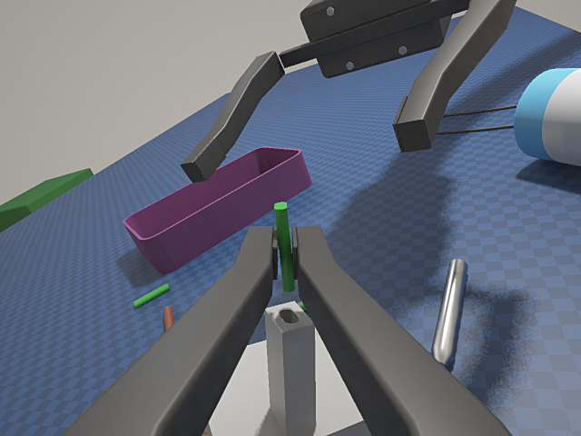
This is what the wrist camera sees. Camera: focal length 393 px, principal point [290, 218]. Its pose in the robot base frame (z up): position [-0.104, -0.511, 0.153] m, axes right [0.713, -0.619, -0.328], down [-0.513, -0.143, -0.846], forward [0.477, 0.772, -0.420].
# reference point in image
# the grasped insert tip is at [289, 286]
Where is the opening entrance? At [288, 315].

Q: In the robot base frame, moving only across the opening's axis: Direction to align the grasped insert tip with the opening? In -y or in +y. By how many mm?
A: -y, 2.0 mm

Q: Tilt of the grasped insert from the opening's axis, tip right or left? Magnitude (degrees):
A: right, 4°

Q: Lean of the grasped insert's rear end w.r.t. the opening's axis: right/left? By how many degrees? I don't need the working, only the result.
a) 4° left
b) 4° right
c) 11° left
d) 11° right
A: a

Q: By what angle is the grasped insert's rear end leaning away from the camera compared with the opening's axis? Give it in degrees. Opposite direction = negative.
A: 1

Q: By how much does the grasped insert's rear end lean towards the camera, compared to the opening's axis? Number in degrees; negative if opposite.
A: -1

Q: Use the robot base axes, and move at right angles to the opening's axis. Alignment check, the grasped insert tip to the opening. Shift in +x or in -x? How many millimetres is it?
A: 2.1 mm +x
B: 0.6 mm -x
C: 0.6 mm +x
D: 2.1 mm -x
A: D

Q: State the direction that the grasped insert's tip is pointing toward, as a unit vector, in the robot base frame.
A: [-0.28, 0.04, -0.96]

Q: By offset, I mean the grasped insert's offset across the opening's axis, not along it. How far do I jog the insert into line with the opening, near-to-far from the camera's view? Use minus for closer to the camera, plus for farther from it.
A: -2.9 mm

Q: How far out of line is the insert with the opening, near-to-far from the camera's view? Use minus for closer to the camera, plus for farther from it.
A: +2.9 mm

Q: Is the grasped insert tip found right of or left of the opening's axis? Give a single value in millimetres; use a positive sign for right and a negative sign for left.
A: 0.5

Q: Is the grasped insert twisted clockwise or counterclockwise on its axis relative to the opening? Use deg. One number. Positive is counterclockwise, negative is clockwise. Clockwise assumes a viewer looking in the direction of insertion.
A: -23

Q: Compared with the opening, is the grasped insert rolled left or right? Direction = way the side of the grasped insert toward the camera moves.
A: left

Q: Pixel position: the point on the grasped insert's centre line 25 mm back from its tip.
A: [281, 217]

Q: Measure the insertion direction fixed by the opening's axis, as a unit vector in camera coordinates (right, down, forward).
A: [0.03, 0.95, 0.31]

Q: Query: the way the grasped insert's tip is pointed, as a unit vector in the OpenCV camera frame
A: [0.09, 0.95, 0.30]

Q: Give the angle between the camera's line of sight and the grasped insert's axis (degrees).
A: 63°

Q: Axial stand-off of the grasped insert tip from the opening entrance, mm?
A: 9.5 mm

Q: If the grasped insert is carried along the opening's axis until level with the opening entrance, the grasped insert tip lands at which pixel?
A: [290, 310]
